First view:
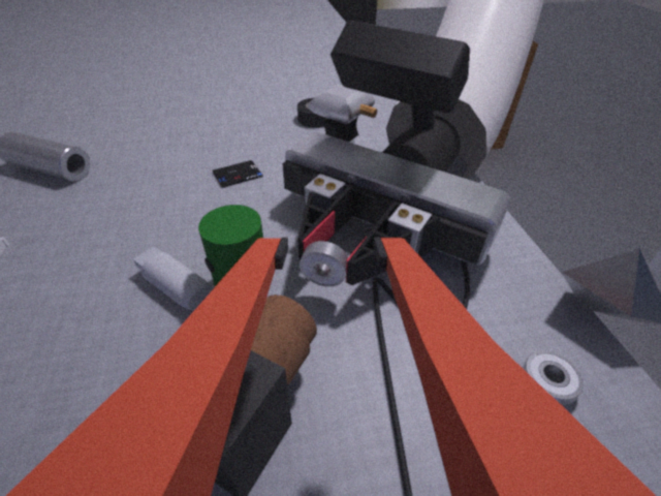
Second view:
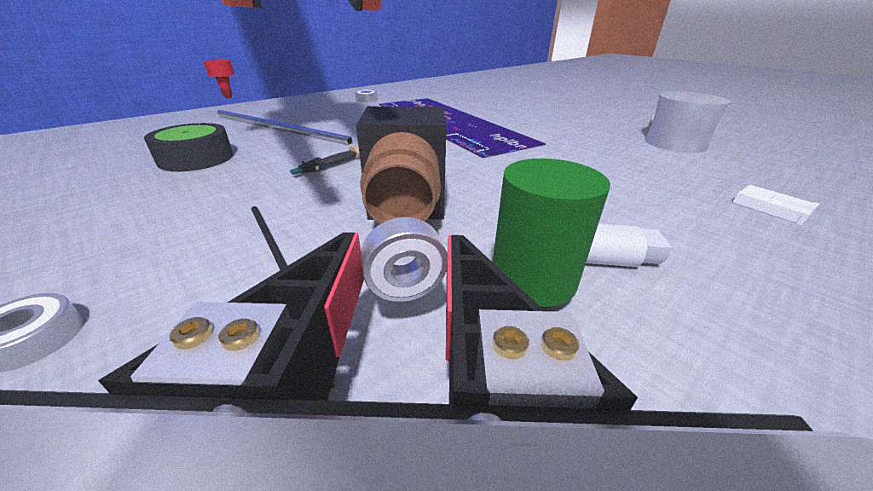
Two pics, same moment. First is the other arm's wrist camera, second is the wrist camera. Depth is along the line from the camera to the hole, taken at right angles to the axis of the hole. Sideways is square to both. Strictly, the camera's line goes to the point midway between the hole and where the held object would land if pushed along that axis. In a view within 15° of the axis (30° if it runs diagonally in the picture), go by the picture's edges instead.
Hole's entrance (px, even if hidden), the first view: [290, 317]
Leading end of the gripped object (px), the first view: [322, 270]
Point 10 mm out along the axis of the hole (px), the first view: [302, 301]
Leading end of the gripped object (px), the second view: [401, 252]
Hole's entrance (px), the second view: [399, 198]
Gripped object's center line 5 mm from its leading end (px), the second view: [405, 262]
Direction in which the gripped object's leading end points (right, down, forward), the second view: [-0.27, -0.56, 0.79]
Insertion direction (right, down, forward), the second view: [-0.03, -0.57, 0.82]
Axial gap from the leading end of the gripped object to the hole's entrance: 32.8 mm
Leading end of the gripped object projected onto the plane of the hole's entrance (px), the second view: [406, 202]
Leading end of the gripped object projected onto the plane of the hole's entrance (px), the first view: [285, 316]

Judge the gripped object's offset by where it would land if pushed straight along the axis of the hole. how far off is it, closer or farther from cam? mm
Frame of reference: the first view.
farther, 2.3 mm

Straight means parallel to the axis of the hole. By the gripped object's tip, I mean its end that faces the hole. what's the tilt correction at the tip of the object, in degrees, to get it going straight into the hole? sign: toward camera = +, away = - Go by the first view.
-6°

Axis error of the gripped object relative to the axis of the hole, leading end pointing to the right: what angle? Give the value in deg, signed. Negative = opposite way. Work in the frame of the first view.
+12

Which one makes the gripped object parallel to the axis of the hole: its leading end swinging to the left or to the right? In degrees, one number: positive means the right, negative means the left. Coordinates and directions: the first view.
-12

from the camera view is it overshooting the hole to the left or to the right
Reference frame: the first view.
to the left

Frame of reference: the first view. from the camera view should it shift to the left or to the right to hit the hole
to the right
